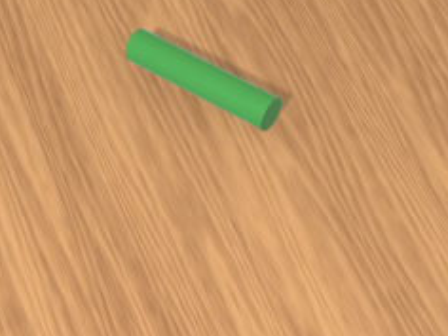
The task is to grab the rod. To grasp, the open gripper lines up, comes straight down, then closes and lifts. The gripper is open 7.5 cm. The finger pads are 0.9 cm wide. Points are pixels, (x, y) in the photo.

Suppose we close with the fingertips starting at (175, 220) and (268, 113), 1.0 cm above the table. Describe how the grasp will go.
A finger hits the rod on the way in.
